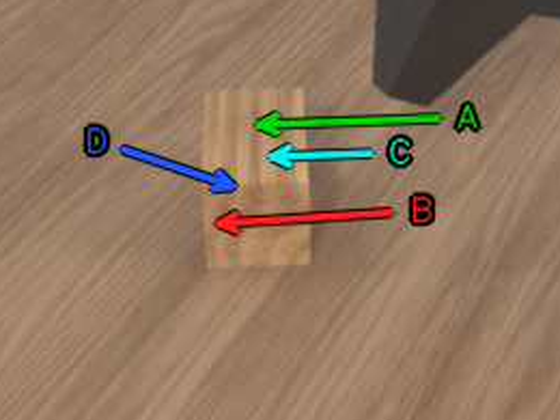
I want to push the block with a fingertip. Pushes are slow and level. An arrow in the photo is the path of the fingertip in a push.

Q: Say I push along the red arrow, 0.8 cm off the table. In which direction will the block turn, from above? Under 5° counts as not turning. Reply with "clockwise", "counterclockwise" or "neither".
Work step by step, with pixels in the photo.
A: The push goes from (390, 212) to (219, 223).
In the photo, it goes mostly left.
The center of mass is at (256, 174). Projected to the push's height, it's at (256, 194).
The push's line passes below the center of mass.
Pushing left, below the center of mass, turns it clockwise.
Answer: clockwise
